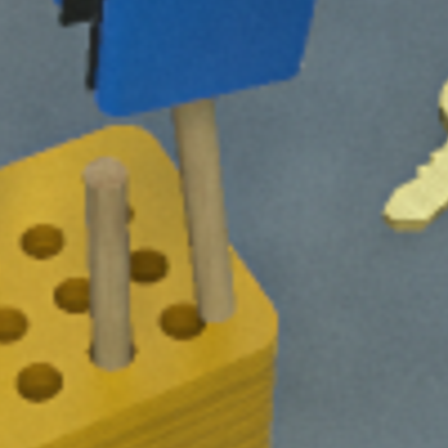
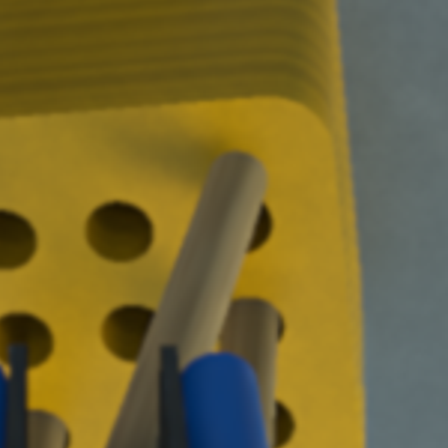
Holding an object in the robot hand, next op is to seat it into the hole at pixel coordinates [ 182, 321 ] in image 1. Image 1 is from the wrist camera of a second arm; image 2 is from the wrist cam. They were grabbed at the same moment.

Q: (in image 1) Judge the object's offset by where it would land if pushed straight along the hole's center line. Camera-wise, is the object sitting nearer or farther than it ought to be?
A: farther
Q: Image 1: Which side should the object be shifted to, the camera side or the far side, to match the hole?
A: The camera side, 1.6 mm.
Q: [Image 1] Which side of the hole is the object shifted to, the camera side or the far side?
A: The far side, 1.6 mm.
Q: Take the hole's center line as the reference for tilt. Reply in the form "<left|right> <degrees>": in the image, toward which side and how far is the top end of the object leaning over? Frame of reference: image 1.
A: left 6
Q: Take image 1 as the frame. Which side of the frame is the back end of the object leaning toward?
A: Left
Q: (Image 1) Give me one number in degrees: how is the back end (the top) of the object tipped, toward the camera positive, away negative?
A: -6°
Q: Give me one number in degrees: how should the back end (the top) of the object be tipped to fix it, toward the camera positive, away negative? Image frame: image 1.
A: +6°
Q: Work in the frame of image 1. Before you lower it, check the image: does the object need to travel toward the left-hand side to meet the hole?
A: Yes
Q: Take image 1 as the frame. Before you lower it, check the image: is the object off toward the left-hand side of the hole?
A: No
